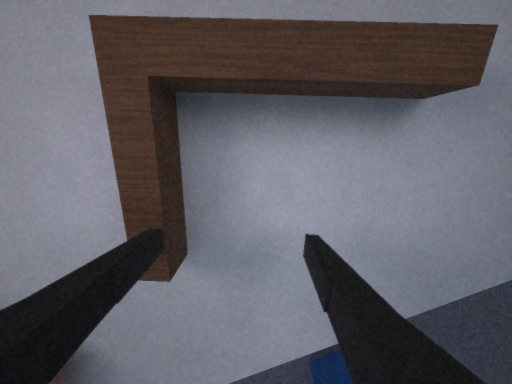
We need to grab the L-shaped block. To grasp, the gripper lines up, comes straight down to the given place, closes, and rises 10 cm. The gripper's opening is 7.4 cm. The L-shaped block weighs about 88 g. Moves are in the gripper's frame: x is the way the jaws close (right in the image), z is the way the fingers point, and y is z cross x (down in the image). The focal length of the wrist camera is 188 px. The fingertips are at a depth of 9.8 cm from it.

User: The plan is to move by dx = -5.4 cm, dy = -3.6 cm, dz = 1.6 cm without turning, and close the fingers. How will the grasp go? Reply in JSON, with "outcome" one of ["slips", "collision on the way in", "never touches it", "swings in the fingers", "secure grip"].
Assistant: {"outcome": "secure grip"}

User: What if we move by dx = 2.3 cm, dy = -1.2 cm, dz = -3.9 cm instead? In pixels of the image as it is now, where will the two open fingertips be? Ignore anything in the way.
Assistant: [171, 272] and [413, 281]

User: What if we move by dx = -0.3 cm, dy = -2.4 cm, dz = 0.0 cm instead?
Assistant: [151, 196] and [302, 201]

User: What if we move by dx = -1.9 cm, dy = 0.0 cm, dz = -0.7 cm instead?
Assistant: [117, 245] and [268, 251]
